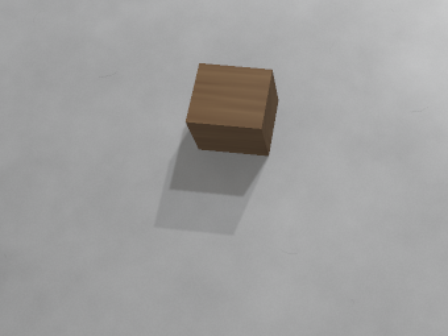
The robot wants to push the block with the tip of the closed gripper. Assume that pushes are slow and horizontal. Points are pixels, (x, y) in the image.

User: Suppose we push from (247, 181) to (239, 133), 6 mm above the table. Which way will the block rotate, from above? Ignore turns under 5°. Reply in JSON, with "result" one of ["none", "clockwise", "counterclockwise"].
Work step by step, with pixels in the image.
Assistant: In the image, it goes mostly up.
The center of mass is at (234, 110). Projected to the push's height, it's at (237, 118).
The push's line passes through the center of mass.
Pushing up, through the center of mass, slides it with almost no turn.
Answer: {"result": "none"}
